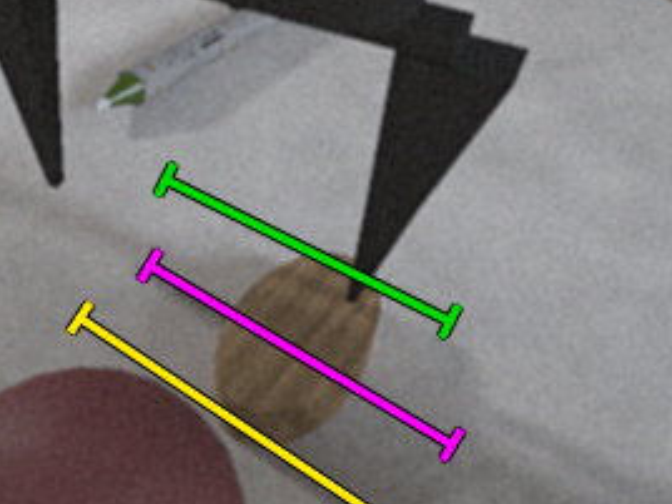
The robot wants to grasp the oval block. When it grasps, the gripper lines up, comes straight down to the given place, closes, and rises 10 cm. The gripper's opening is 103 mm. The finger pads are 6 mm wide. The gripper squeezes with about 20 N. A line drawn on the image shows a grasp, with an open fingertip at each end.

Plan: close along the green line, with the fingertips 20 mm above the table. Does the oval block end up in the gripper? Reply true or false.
false
